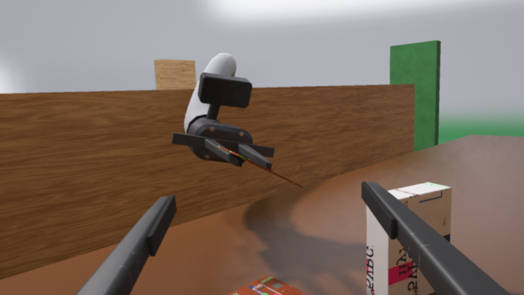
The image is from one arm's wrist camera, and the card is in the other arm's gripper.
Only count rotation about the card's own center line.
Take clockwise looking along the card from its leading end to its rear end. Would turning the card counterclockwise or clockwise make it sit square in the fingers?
counterclockwise
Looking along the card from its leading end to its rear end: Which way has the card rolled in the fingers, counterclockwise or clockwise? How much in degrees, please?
18° clockwise
